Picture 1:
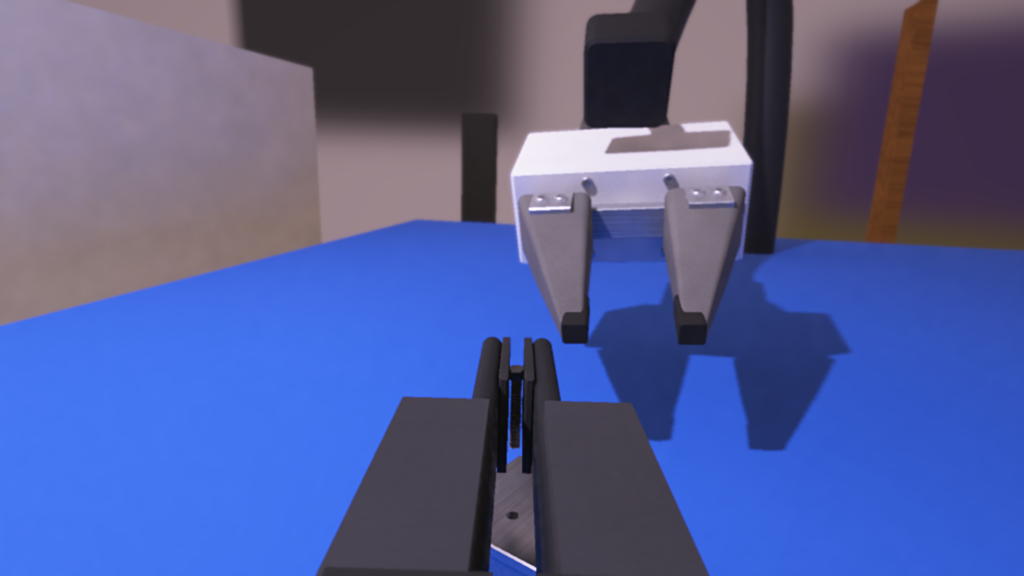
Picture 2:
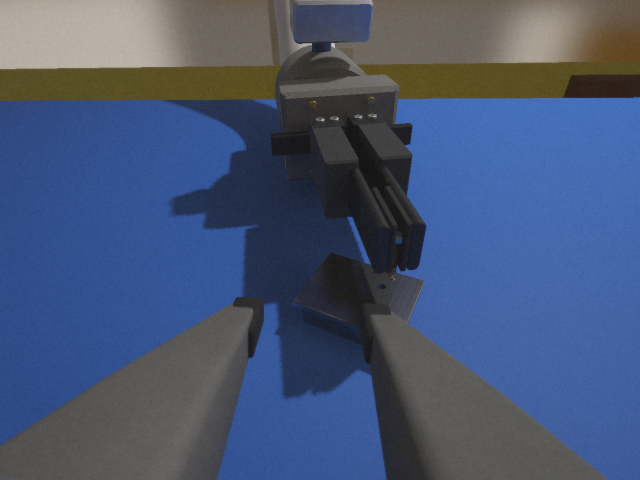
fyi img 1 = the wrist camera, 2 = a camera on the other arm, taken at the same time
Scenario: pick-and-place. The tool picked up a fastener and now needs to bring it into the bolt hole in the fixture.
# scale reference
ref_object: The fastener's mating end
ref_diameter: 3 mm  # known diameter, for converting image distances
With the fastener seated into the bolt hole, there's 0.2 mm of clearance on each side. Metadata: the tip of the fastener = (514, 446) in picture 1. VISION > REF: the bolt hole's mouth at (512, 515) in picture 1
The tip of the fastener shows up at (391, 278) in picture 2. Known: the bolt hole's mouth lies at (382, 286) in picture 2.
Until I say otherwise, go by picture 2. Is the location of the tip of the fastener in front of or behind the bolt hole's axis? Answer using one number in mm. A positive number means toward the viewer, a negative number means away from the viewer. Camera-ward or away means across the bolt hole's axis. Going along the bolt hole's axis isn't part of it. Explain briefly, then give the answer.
Picture 2: tip at (391, 278), bolt hole at (382, 286)
Picture 1: tip at (514, 446), bolt hole at (512, 515)
Let g be the gap along the axis, d the offset away from picture 2's camera, and s the offset to the right in picture 2
s ≈ 3.4 mm
In picture 2 it looks 3.7 mm out along the axis: 0.72 g + 0.69 d - 0.01 s = 3.7
In picture 1 it looks 16.8 mm out along the axis: 0.82 g - 0.54 d + 0.21 s = 16.8
Solving: g = 13.7 mm, d = -8.9 mm
So: +8.9

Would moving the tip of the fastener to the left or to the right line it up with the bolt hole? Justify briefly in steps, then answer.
Tip at (391, 278), bolt hole at (382, 286)
Gap along the axis ≈ 13.8 mm
Pushed straight in, it lands at (388, 302)
Its miss has a component of 8.0 px to the right
Scale that way ≈ 2.33 px/mm
Offset = 8.0 / 2.33 = 3.4 mm
So: left
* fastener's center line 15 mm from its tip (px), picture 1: (516, 393)
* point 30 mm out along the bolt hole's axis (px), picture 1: (515, 405)
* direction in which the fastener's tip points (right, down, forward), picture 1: [-0.02, 0.97, 0.23]
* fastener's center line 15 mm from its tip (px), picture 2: (395, 249)
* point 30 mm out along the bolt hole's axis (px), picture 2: (388, 232)
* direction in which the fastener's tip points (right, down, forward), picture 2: [0.03, 0.80, 0.60]
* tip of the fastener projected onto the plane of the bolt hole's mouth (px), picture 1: (513, 493)

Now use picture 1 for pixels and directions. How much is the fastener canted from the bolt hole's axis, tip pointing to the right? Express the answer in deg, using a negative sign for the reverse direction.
0

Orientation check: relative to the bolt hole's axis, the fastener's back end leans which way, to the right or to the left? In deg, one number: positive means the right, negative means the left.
0
